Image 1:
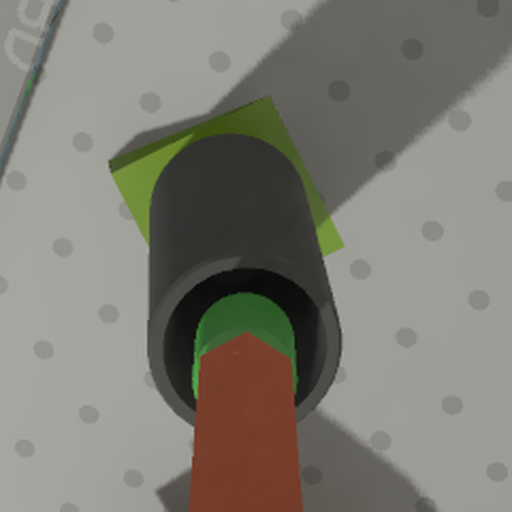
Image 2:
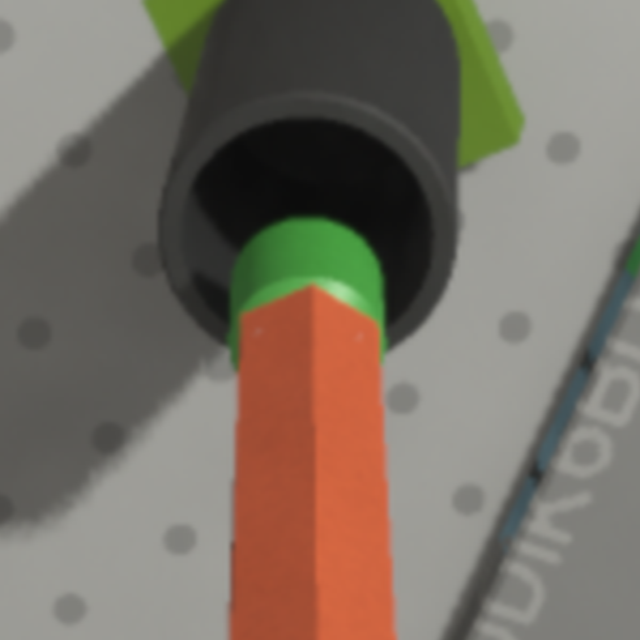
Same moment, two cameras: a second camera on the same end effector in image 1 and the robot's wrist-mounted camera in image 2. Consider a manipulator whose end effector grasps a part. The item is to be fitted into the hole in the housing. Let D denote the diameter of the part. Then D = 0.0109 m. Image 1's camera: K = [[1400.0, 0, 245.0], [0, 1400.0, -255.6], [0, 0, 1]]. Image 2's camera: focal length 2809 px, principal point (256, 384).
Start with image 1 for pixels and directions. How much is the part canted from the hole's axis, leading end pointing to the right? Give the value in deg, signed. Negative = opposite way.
3
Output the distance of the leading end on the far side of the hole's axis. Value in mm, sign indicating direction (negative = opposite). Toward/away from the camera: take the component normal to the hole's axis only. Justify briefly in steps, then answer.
Image 1: leading end at (244, 338), hole at (245, 347)
Image 2: leading end at (306, 279), hole at (306, 237)
Let g be the gap along the axis, d the offset away from image 1's camera, and s the offset to the right in image 1
s ≈ 0.1 mm
In image 1 it looks -0.9 mm out along the axis: 0.47 g + 0.88 d = -0.9
In image 2 it looks 3.1 mm out along the axis: 0.38 g - 0.91 d + 0.2 s = 3.1
Solving: g = 2.5 mm, d = -2.3 mm
So: -2.3
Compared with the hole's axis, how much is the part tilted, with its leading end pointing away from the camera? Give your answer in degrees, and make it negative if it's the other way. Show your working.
If it were straight, the part would be seen about 28° from end-on
It's seen about 23° from end-on
Its back end leans 28 - 23 = 5° nearer to the camera, so its leading end points further from the camera
So: 5
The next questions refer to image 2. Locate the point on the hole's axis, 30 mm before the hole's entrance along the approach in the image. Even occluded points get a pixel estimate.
(281, 411)
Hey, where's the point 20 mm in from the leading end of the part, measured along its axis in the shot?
(307, 417)
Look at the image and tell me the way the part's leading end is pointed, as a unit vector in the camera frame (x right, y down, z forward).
[0.01, -0.49, 0.87]
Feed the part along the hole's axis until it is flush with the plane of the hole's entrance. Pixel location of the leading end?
(308, 266)
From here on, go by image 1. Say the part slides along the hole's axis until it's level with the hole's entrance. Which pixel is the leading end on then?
(243, 327)
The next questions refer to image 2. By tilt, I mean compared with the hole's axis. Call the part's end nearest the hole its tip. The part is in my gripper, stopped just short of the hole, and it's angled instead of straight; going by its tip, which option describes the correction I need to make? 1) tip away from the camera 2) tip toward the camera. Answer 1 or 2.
1
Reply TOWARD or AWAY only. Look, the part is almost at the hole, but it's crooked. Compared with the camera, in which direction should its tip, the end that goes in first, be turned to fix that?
AWAY
